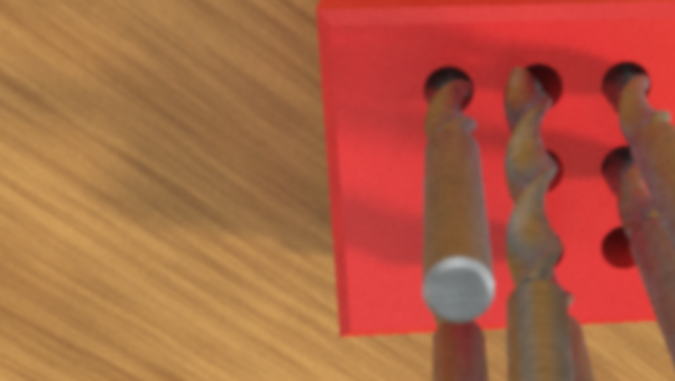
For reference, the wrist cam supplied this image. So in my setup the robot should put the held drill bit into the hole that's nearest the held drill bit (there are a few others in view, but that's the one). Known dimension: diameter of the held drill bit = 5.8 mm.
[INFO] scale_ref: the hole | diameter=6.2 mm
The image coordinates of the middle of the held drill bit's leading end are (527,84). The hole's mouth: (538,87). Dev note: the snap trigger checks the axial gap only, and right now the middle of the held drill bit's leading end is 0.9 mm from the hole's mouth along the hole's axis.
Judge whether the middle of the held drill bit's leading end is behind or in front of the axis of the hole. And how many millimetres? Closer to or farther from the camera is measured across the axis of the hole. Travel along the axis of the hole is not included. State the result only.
1 mm in front
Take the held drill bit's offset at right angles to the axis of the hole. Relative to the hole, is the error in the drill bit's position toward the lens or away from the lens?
Toward the lens
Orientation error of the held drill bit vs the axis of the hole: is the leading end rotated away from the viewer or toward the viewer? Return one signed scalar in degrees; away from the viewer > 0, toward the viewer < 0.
-12
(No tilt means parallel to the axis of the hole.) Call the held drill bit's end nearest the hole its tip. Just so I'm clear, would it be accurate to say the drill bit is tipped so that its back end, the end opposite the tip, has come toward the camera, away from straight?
No
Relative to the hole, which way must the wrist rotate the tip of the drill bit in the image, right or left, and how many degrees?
Left, 6 degrees
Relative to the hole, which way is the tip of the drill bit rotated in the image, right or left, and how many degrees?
Right, 6 degrees
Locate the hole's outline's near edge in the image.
(532,64)
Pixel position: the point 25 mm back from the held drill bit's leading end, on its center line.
(532,197)
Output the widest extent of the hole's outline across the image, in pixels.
50
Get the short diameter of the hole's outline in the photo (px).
48
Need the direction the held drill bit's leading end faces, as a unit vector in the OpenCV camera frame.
[-0.07, -0.54, 0.84]
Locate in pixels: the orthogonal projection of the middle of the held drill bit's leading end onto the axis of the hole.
(538,89)
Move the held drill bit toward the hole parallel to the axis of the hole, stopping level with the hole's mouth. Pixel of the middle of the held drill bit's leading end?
(526,82)
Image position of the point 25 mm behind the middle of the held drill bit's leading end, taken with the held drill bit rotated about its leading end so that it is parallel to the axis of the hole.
(544,150)
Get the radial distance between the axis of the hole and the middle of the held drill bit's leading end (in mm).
2
